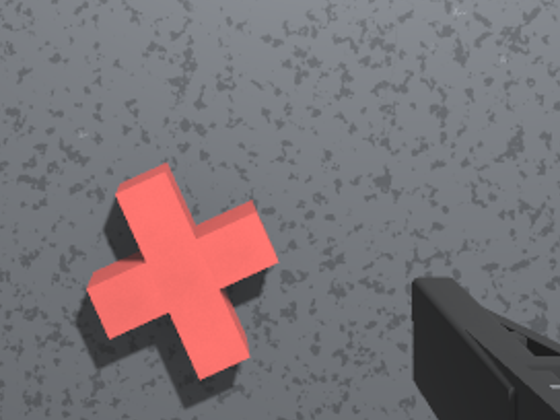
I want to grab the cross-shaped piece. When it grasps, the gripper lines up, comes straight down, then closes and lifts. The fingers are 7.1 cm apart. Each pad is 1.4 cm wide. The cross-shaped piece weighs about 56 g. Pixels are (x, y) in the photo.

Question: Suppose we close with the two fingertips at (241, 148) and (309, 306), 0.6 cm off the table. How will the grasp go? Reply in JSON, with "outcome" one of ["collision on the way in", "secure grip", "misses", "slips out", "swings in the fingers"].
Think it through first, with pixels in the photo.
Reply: Way in: clear.
The fingers overlap it by 1.6 cm from their tips.
Width at the pads: 2.1 cm
Once gripped, the pads press on it head-on.
Weight: about 56 g
Center of mass: (182, 267), 3.6 cm horizontally from the middle of where it's gripped
The pads can hold that.
Answer: {"outcome": "secure grip"}
